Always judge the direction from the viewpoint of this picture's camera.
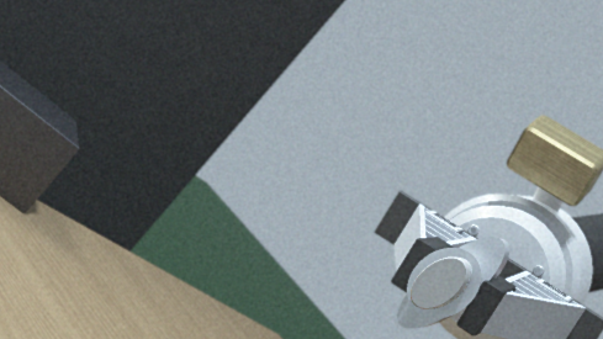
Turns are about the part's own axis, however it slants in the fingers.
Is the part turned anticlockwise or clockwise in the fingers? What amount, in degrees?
18 deg clockwise

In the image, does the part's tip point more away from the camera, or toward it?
toward

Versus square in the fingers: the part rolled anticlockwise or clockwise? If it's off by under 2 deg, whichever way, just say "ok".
clockwise
